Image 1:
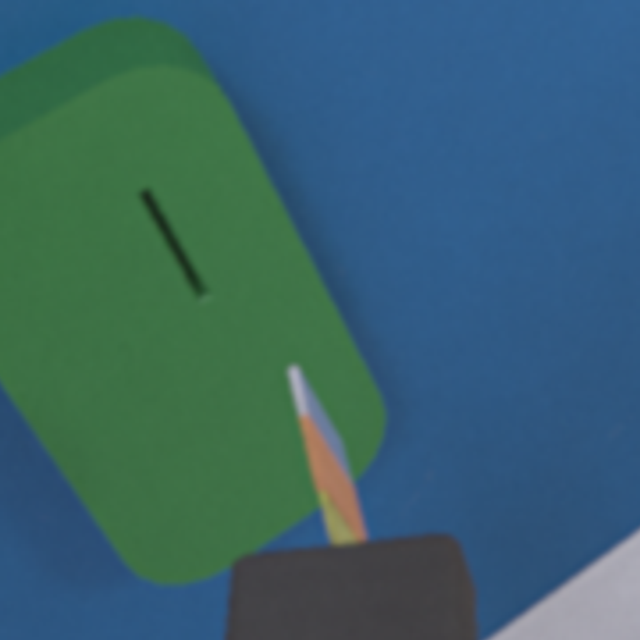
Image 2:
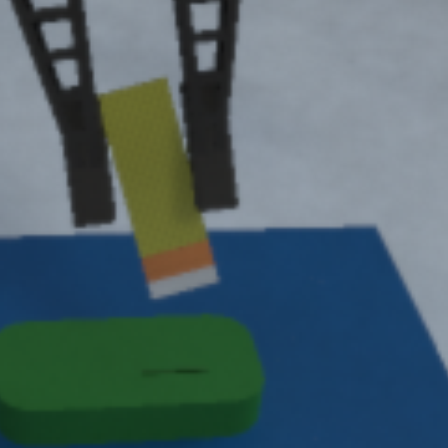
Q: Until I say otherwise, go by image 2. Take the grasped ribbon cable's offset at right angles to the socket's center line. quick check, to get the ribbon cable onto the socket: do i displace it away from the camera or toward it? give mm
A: away from the camera, 5.2 mm

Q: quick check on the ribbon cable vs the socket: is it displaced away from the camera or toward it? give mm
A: toward the camera, 5.2 mm

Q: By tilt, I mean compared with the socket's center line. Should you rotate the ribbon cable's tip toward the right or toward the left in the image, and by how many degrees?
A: Toward the left, 18°

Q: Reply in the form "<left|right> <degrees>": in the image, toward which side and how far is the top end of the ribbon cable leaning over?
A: left 18

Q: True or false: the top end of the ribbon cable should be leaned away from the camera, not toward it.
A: False

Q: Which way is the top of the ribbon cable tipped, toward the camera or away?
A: away

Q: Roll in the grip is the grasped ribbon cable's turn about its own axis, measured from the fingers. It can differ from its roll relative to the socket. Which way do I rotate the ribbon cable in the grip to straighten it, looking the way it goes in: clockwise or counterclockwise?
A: clockwise
